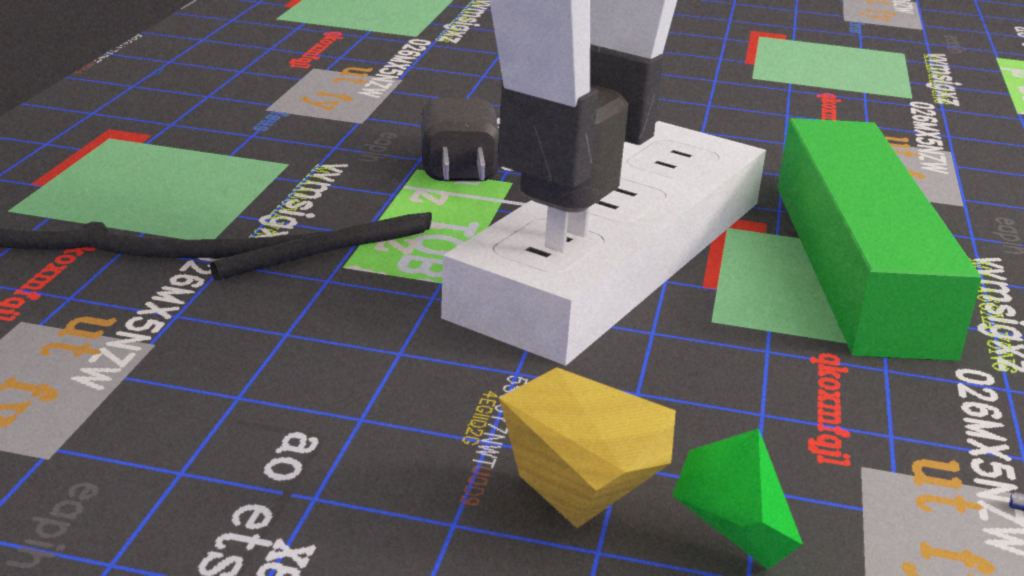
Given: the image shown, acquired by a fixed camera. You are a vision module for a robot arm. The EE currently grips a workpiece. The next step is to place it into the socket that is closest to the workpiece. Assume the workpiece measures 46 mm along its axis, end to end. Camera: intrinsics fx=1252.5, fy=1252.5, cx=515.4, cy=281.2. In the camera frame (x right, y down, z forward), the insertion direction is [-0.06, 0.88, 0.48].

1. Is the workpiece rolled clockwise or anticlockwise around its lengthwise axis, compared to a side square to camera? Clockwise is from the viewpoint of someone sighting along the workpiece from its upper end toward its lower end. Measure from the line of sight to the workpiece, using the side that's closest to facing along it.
clockwise
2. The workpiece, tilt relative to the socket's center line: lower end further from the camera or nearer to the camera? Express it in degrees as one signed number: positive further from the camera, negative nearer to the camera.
0.0
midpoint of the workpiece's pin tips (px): (565, 242)
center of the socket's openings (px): (549, 244)
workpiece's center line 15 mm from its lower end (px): (569, 196)
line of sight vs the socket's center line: 63.4 deg
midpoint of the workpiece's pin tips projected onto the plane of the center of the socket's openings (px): (565, 246)
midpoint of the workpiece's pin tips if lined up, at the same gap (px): (549, 240)
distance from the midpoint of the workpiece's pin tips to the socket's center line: 4.8 mm
